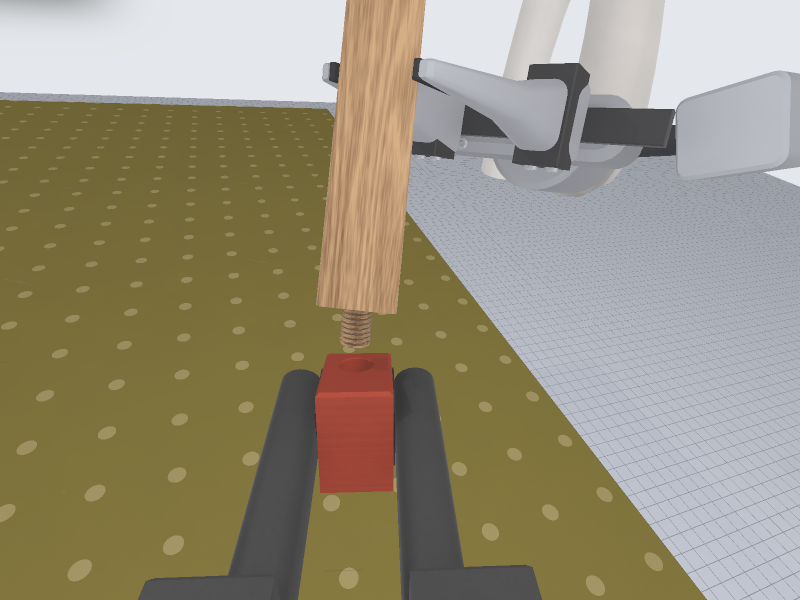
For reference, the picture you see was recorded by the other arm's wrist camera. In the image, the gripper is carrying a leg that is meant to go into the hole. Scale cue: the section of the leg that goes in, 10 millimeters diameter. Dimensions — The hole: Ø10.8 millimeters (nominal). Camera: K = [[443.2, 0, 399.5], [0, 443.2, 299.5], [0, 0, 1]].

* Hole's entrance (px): (356, 364)
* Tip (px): (354, 342)
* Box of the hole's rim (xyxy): [339, 357, 372, 371]
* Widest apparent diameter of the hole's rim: 33 px
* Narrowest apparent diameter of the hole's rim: 14 px
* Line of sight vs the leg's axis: 68°
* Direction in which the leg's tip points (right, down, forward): [-0.12, 0.95, 0.28]
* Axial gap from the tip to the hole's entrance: 7.5 mm
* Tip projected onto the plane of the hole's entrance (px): (355, 364)
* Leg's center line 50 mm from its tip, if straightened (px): (350, 181)
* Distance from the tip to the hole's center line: 0.3 mm
